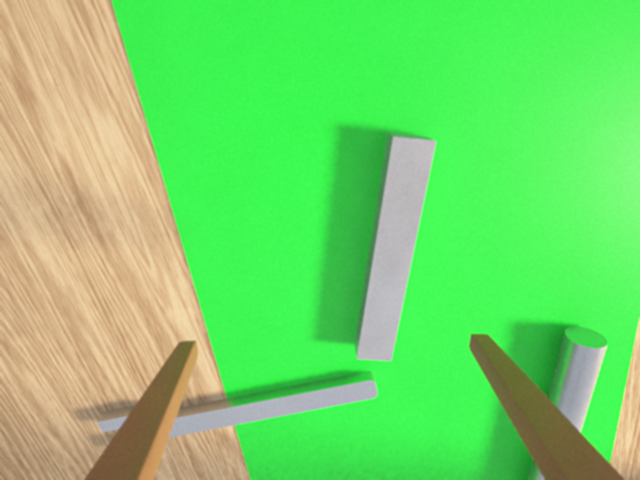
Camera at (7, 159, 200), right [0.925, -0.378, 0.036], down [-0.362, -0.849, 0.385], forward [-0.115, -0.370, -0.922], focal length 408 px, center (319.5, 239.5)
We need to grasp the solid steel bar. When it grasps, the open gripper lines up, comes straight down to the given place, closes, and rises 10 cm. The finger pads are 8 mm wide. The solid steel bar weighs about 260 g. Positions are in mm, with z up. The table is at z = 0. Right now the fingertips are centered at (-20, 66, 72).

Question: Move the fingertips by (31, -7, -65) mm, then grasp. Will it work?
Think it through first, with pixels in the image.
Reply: Open fingertips: (287, 260) and (484, 256)
Their height above the table: 7 mm
Way in: clear.
The fingers overlap it by 6 mm from their tips.
Width at the pads: 20 mm
Once gripped, the pads press on it about 5° from head-on.
Weight: about 260 g
Center of mass: (389, 256), 1 mm horizontally from the middle of where it's gripped
The pads can hold that.
Answer: Yes
